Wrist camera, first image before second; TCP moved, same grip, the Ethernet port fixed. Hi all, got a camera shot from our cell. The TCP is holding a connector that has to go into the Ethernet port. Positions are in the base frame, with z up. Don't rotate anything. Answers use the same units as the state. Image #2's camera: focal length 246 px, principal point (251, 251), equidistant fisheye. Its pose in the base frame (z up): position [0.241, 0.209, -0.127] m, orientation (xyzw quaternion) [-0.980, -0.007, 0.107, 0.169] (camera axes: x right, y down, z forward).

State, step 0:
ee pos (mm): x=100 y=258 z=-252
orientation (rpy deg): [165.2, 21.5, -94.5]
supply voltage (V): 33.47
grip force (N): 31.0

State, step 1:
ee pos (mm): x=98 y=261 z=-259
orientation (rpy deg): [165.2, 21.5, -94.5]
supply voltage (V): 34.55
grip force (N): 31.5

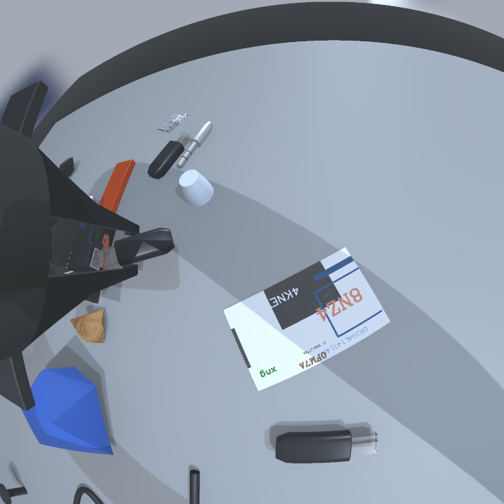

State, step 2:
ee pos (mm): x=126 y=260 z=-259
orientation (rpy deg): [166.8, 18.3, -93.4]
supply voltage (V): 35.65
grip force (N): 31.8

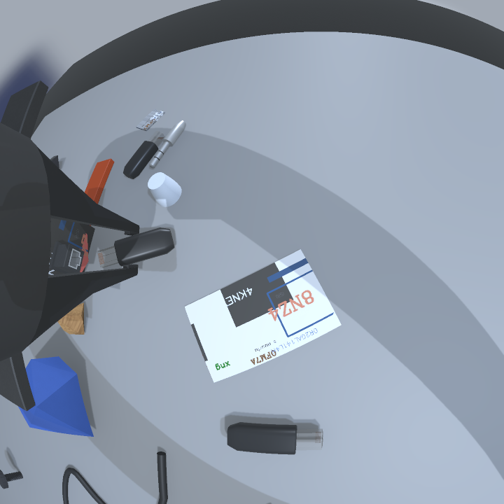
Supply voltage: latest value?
35.65 V

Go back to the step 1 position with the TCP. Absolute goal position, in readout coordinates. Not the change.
x=98 y=261 z=-259

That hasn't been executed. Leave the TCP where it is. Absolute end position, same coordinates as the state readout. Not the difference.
x=126 y=260 z=-259
